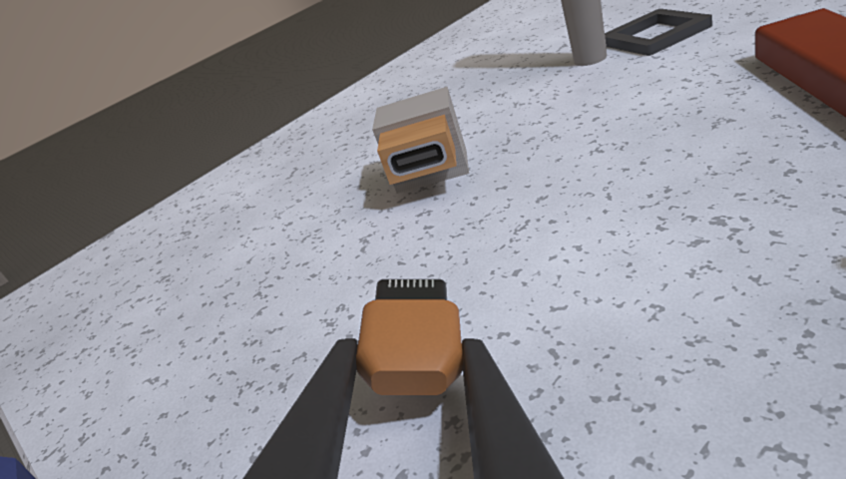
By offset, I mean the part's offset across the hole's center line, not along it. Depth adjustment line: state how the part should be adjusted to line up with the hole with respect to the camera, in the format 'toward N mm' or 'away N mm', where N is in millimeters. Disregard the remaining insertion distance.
toward 4.9 mm
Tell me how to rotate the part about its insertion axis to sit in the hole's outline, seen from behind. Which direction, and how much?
Counterclockwise, 18 degrees
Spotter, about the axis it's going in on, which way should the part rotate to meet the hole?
Counterclockwise
